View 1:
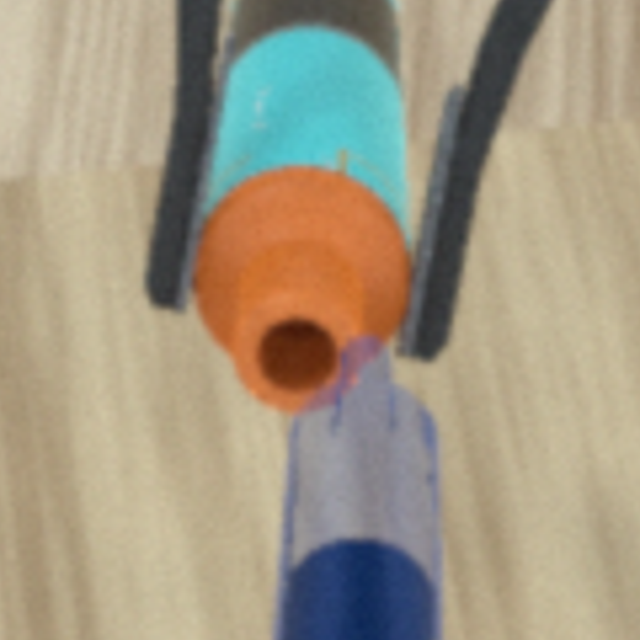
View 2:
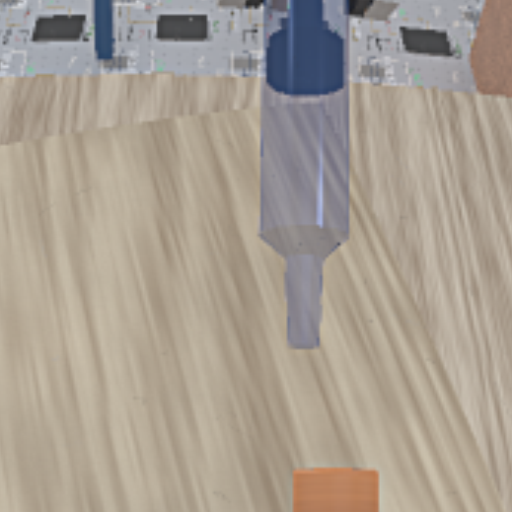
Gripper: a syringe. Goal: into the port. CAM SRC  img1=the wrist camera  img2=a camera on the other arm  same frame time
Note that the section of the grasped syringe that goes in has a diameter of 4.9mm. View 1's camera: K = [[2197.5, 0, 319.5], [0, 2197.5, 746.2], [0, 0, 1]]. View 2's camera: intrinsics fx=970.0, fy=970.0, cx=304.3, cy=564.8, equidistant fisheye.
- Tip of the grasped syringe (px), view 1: [366, 356]
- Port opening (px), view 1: [297, 355]
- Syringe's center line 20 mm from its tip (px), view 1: [362, 483]
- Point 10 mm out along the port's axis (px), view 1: [295, 406]
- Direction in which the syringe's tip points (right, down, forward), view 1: [0.03, -0.61, 0.80]
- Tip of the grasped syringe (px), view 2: [303, 346]
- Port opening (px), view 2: [335, 469]
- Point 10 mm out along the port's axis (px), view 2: [335, 395]
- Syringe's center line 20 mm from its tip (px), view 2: [304, 194]
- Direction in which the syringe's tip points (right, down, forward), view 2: [-0.01, 1.00, 0.09]
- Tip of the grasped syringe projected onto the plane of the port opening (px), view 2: [303, 472]
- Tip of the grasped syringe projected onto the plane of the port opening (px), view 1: [365, 278]
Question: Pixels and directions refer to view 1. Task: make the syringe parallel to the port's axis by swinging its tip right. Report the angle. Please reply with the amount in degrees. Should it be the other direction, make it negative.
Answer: -0.9
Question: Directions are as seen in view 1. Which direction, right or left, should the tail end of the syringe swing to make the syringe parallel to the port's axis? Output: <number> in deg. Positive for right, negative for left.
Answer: 0.9
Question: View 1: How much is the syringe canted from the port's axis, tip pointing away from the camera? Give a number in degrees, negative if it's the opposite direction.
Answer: -2.3
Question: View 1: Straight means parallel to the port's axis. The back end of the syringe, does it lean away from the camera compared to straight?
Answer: Yes
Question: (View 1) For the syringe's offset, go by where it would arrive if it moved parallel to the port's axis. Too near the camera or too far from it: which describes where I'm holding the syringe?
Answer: Too near the camera.
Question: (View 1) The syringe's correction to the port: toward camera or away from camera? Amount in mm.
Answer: Away from camera, 7 mm.
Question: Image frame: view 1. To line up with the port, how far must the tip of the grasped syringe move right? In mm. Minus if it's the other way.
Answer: -6
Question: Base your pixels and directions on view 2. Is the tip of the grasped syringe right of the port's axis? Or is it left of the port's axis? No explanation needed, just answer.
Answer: Left
